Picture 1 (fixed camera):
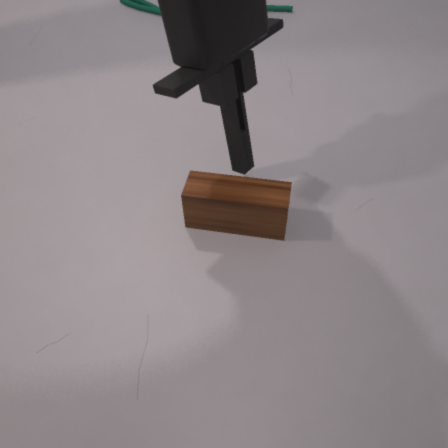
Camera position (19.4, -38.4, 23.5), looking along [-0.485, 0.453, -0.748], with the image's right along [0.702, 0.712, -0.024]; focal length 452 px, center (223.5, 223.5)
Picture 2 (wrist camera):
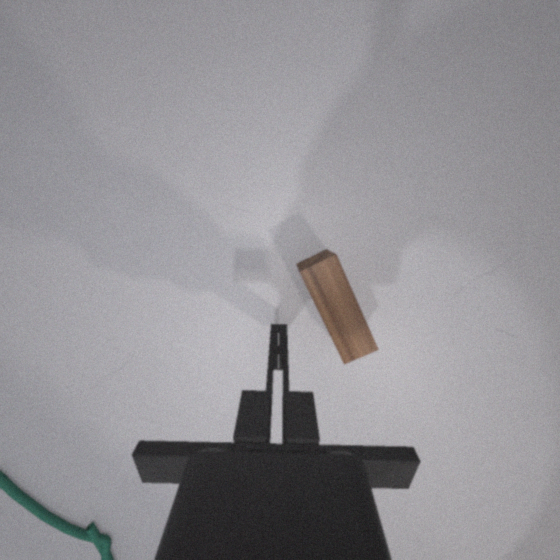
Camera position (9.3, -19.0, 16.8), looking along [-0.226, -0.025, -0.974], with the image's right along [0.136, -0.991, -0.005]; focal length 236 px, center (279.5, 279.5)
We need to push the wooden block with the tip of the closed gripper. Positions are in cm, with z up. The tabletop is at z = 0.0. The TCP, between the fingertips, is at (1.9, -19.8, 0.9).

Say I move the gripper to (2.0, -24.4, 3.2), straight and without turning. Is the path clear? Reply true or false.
false

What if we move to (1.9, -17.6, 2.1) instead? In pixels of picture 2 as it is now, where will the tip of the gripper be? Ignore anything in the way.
(246, 333)

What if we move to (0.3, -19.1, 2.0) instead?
(265, 355)

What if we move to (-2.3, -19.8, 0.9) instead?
(271, 380)

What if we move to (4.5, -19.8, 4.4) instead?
(284, 314)
